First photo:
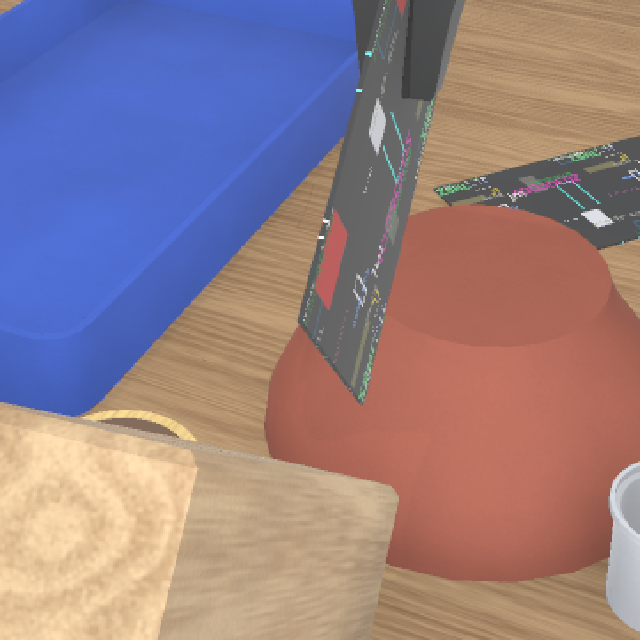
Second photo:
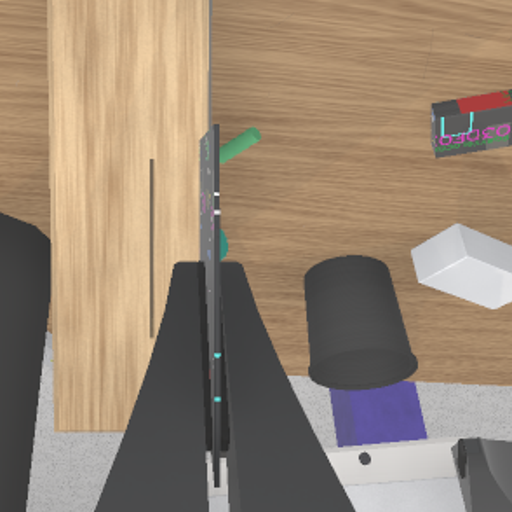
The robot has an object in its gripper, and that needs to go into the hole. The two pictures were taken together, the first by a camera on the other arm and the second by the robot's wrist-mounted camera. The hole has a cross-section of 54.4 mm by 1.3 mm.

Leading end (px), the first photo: (333, 368)
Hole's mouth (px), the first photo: (218, 450)
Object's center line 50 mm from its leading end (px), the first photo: (400, 99)
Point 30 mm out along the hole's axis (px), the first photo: (260, 270)
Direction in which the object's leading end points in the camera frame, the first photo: [-0.24, 0.93, -0.30]
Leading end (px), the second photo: (201, 239)
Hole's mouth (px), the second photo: (152, 249)
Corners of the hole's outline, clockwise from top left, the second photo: (149, 162), (154, 162), (154, 335), (150, 335)
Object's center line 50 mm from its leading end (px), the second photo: (208, 267)
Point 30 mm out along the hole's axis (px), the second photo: (148, 281)
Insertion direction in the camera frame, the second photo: [0.00, -0.09, 1.00]
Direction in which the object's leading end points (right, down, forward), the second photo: [0.01, 0.05, 1.00]
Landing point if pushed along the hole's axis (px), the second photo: (198, 225)
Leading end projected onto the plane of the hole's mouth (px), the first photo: (311, 471)
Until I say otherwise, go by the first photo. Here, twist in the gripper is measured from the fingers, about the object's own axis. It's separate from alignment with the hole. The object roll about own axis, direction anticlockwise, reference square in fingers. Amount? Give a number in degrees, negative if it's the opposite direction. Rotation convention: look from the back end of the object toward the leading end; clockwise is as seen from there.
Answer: 0.0
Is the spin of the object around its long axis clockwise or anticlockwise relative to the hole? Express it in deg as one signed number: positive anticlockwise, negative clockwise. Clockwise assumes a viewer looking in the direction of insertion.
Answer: 0.0
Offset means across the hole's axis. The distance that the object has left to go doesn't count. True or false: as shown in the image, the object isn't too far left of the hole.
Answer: True
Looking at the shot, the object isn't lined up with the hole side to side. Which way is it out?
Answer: Right
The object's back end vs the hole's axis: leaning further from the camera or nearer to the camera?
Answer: Further
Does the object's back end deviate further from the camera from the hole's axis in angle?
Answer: Yes
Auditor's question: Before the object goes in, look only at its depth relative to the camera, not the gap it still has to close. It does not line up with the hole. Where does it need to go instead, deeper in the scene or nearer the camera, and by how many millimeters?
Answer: Nearer the camera, 3.4 mm
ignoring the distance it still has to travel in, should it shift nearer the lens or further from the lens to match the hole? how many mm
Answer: nearer the lens, 3.4 mm
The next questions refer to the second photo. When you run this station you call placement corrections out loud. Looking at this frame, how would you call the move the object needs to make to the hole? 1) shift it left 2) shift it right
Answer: 1
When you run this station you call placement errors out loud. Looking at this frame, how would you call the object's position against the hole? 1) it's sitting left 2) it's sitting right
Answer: 2
